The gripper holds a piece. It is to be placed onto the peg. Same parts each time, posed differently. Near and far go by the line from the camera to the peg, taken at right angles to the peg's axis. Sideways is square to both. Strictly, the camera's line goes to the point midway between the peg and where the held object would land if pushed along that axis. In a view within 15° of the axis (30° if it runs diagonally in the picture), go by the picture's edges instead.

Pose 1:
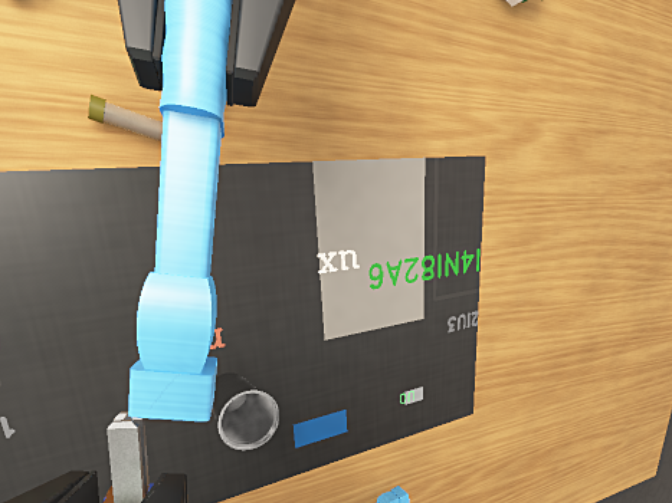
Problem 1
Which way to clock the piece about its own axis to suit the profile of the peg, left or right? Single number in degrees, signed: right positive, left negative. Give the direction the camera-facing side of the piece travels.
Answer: 0

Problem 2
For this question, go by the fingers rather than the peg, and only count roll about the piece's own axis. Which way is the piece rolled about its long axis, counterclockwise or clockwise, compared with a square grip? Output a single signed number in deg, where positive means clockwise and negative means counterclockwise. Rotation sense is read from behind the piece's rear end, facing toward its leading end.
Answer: 0

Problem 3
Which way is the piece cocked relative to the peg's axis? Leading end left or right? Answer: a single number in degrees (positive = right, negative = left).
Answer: -6

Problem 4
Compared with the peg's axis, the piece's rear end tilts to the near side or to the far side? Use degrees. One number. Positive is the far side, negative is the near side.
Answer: 1

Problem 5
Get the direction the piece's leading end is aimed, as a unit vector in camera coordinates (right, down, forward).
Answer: [-0.12, 0.97, 0.19]

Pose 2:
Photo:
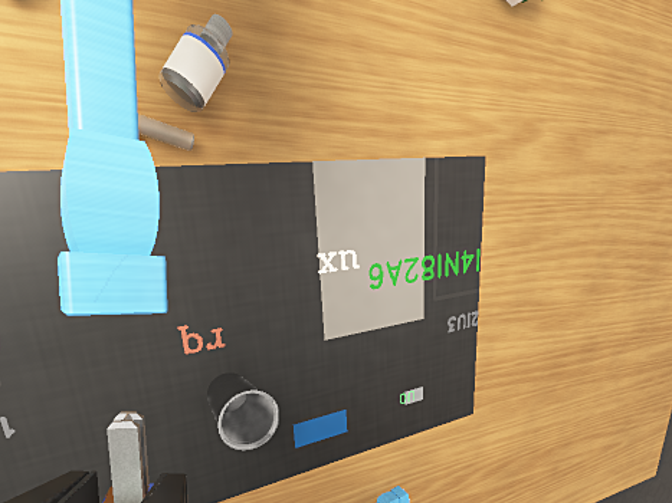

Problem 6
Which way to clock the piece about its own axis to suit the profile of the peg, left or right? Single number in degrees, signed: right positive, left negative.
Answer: -25

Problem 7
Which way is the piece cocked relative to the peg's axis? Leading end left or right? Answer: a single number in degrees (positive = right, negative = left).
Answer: -2

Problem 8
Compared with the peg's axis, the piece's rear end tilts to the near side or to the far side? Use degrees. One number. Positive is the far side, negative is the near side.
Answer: 7

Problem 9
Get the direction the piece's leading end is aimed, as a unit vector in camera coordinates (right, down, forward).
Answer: [0.00, 0.99, 0.13]

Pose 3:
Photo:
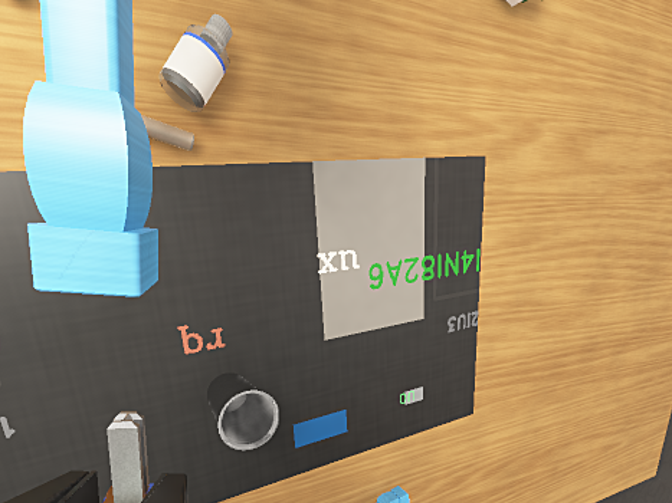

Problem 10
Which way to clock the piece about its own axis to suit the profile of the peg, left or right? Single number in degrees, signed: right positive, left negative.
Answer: 0

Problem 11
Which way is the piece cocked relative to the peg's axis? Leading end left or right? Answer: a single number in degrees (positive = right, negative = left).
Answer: -2

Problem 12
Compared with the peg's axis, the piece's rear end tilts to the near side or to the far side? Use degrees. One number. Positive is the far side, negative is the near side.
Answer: -5

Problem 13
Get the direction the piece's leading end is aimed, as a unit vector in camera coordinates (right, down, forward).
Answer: [-0.10, 0.95, 0.31]

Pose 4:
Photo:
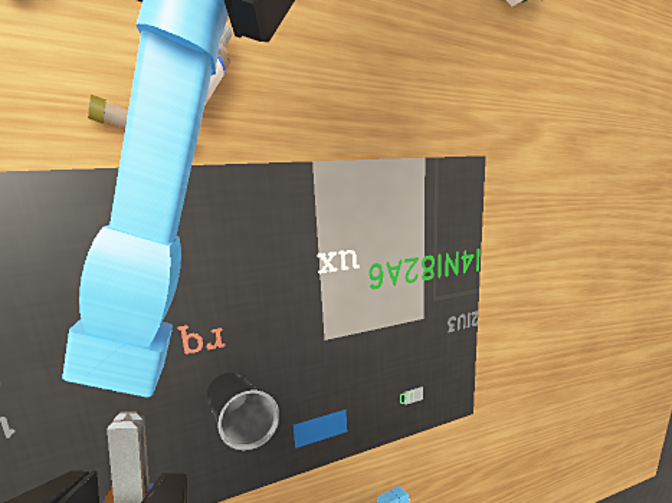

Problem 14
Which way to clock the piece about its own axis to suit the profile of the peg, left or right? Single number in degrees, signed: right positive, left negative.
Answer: -2

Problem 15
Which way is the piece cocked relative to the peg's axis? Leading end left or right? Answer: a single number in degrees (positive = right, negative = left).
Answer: -13

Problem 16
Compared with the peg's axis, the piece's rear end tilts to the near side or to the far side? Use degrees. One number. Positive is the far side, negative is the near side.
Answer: -12

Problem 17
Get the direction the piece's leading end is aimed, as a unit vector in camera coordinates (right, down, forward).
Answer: [-0.31, 0.90, 0.32]

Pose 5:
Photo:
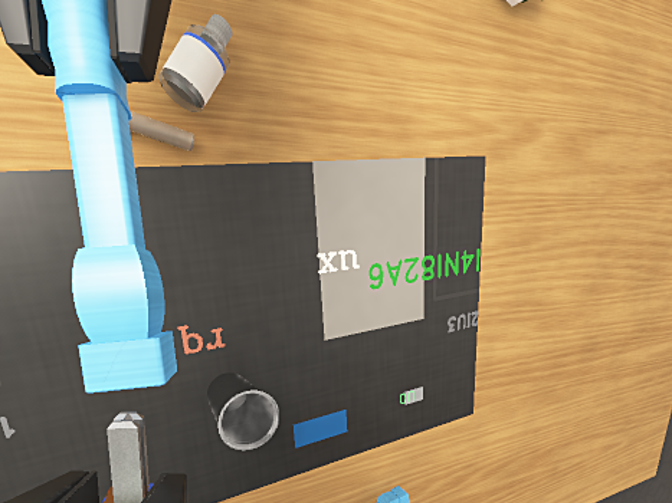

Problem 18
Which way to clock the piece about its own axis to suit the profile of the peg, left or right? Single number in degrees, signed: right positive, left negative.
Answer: 0

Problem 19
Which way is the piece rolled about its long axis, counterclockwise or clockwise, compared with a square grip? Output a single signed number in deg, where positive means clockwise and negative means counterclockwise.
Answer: 0

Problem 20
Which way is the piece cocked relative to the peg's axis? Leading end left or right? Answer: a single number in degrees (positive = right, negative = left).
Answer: 3

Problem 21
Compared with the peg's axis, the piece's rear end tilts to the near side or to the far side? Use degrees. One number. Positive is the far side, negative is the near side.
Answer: 8

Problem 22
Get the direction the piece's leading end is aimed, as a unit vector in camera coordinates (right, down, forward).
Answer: [0.09, 0.99, 0.13]

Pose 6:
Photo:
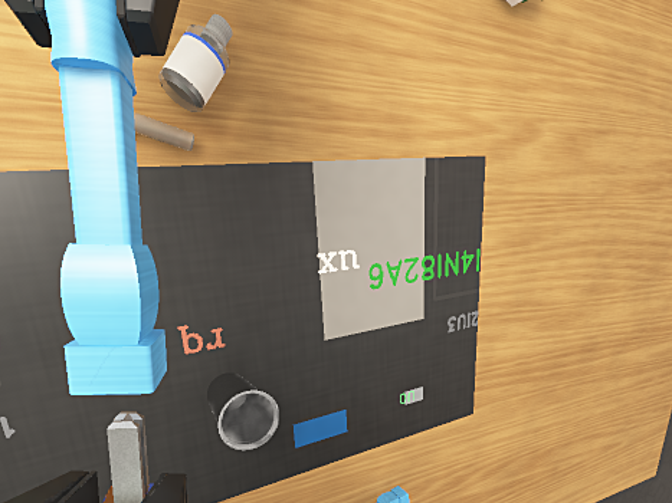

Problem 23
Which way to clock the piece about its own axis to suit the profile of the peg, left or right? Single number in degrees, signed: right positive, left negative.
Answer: 0

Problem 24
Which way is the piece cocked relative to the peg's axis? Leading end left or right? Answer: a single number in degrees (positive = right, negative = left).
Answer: 0

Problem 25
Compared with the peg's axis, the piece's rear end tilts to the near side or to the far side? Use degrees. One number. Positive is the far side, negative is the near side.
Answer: 0

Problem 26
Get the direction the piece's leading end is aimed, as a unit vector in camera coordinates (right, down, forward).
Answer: [-0.02, 0.97, 0.24]

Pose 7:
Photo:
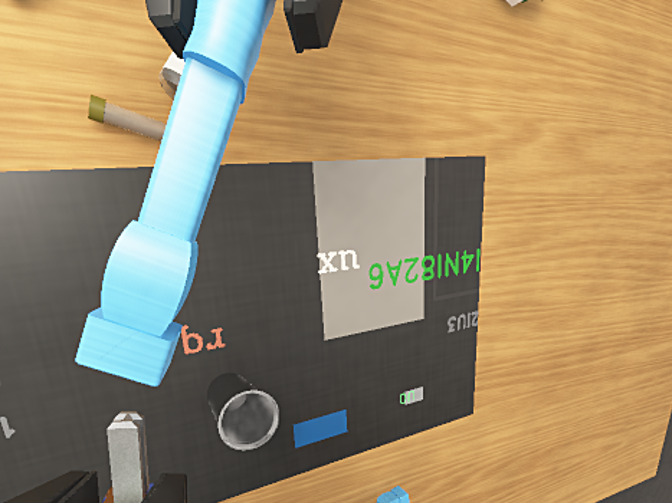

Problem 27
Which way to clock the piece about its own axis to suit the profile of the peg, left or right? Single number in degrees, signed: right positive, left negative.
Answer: -1

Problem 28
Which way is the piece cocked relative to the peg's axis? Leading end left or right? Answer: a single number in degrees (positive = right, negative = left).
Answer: -19

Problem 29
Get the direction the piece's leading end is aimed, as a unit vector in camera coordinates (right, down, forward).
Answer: [-0.36, 0.91, 0.20]

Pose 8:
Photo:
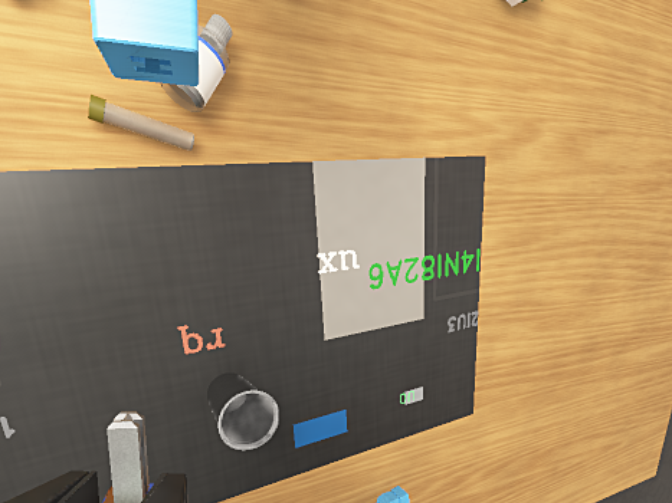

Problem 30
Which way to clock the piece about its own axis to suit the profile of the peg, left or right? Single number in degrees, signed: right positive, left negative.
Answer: -5

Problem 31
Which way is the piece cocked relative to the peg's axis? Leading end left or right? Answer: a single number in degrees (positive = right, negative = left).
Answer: 0

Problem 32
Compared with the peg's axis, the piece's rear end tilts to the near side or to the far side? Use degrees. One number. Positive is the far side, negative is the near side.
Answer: 0

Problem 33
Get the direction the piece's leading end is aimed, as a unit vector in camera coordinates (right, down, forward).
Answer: [-0.03, 0.97, 0.24]
